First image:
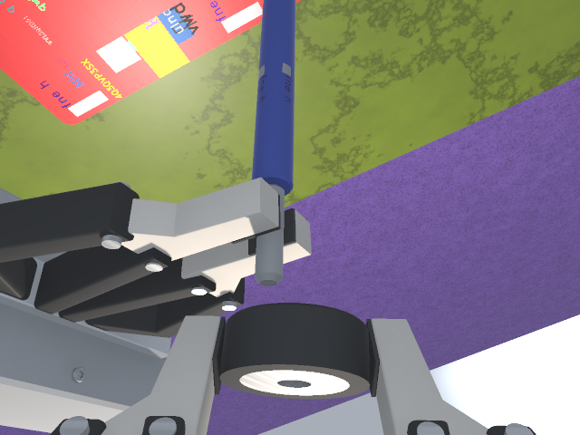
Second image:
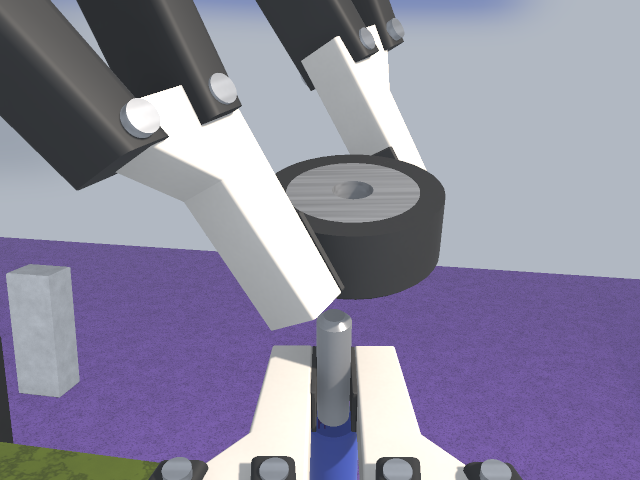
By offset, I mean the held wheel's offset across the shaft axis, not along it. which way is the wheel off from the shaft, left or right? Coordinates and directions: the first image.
right
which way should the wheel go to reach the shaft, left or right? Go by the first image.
left
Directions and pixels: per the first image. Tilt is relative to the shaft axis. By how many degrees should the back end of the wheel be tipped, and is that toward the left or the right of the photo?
2°, toward the right.
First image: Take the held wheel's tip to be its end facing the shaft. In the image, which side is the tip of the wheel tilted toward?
Right
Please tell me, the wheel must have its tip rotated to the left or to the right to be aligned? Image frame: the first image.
To the left.
